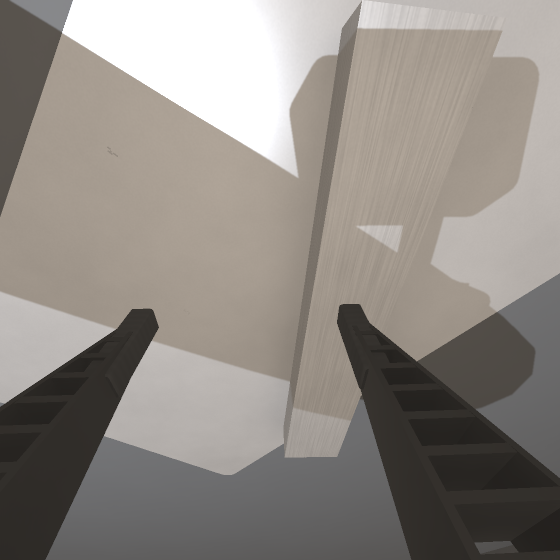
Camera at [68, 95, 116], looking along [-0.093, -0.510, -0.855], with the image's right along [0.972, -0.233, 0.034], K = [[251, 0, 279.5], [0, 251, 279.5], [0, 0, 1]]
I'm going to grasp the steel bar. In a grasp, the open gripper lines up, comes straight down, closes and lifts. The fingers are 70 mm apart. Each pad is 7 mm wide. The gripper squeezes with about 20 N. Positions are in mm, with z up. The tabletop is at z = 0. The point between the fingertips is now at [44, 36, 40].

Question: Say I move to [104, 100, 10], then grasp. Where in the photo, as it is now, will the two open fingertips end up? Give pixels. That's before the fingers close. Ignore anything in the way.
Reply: [266, 81] and [471, 81]

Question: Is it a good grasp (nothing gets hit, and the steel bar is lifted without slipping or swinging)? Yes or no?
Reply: No
